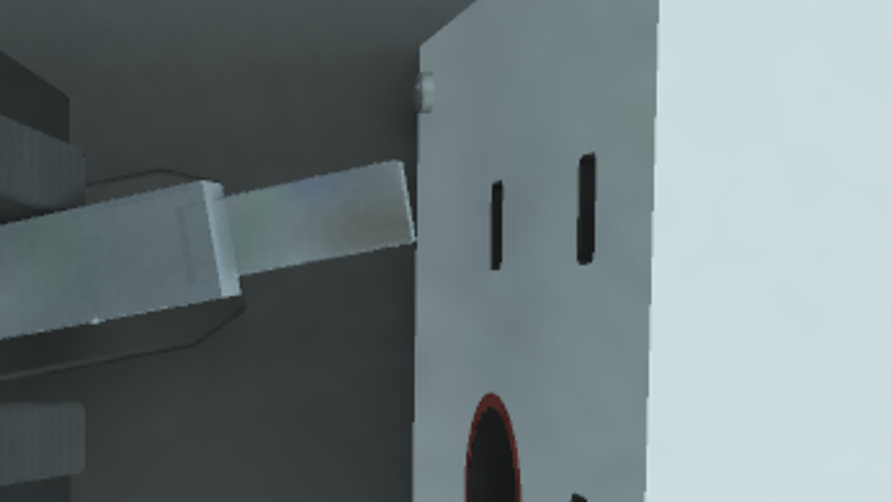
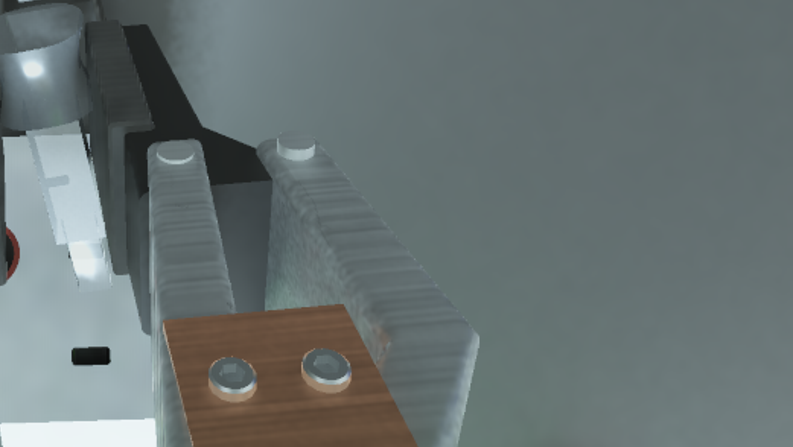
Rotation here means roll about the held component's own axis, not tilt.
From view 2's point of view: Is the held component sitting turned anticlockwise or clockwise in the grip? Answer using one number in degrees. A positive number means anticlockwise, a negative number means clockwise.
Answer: -4.6
